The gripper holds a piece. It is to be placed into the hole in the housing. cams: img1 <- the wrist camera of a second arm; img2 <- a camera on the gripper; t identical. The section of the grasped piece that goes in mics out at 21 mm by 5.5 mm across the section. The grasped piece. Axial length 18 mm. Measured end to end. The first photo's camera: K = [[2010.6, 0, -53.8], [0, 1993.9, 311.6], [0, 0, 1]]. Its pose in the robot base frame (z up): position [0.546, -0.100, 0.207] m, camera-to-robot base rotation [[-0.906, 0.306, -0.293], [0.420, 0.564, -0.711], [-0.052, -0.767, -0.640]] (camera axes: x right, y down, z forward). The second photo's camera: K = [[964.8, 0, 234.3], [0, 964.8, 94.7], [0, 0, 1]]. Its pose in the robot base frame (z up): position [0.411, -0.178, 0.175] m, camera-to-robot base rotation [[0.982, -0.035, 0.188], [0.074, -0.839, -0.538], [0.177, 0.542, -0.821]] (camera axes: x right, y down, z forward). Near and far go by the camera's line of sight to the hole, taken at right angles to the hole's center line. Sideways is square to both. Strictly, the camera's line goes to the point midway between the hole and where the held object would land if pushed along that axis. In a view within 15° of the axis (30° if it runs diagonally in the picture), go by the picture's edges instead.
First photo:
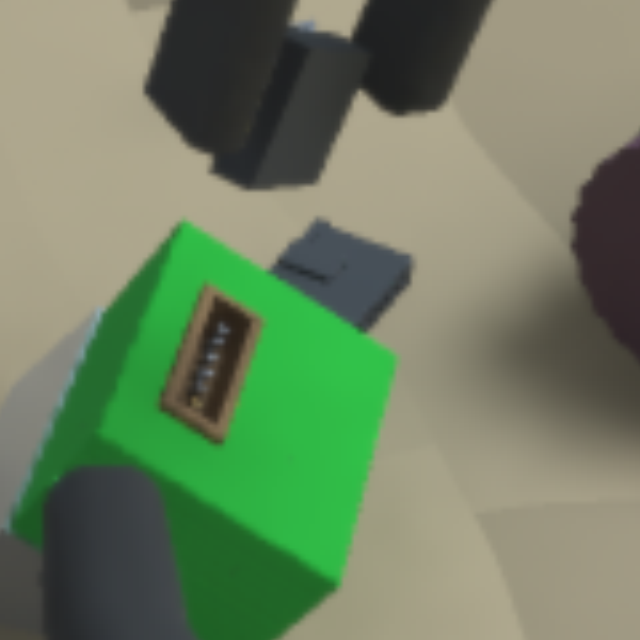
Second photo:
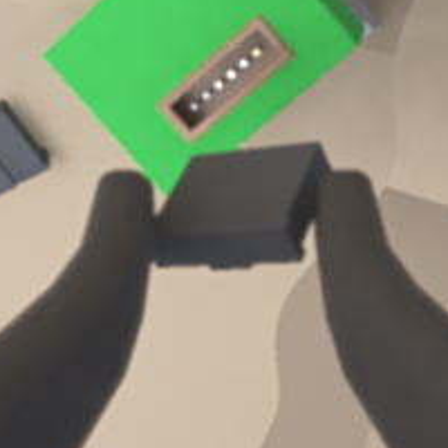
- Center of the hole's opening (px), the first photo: (216, 358)
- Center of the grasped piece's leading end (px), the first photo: (263, 179)
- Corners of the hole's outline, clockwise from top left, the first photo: (215, 294), (253, 319), (217, 425), (176, 399)
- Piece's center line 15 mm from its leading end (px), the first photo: (314, 60)
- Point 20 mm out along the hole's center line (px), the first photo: (302, 267)
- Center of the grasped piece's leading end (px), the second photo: (261, 161)
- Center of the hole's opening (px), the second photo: (223, 81)
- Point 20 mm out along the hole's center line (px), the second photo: (198, 103)
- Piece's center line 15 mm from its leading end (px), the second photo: (223, 235)
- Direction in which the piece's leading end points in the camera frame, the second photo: [0.35, -0.61, 0.72]
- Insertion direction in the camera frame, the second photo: [0.18, -0.19, 0.97]
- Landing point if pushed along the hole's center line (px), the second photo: (289, 115)
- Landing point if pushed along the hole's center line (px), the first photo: (129, 332)
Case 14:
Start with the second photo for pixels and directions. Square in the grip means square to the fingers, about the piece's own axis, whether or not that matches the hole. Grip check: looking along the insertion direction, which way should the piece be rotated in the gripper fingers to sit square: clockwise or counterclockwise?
Clockwise
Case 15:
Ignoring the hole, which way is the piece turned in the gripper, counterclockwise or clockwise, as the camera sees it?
It's turned counterclockwise in the gripper.
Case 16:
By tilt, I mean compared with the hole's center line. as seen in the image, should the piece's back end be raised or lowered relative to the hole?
it should be raised.
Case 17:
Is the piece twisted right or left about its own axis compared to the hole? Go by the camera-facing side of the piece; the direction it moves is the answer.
Right
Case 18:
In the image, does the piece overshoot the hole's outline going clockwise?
Yes.
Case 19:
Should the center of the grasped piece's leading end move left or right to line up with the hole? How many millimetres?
Left, 11.6 mm
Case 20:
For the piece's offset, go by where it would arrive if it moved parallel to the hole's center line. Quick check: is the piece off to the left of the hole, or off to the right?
It's off to the right.
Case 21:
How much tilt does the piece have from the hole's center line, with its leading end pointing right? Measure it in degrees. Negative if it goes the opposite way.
11
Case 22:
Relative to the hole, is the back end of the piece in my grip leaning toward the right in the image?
No
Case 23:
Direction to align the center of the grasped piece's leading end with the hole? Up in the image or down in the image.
Up
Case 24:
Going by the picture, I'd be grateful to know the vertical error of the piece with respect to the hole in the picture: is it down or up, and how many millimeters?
Down, 5.6 mm
